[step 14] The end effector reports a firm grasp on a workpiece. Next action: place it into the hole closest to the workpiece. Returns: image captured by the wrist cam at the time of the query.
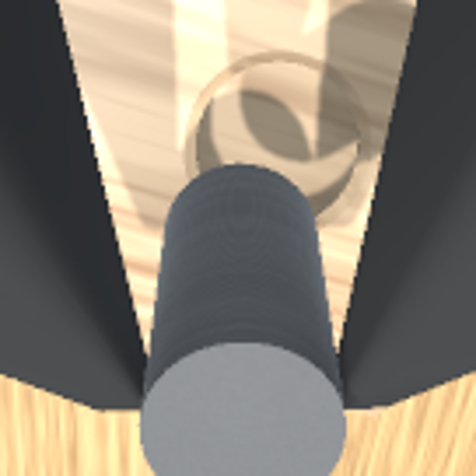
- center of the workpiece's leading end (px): [240, 240]
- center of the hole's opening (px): [277, 151]
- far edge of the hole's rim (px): [280, 230]
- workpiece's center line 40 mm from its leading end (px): [242, 393]
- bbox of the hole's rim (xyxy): [196, 64, 359, 230]
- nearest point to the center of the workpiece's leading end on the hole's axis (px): [284, 233]
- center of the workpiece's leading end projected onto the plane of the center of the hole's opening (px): [239, 158]
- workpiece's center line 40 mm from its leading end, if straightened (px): [242, 393]
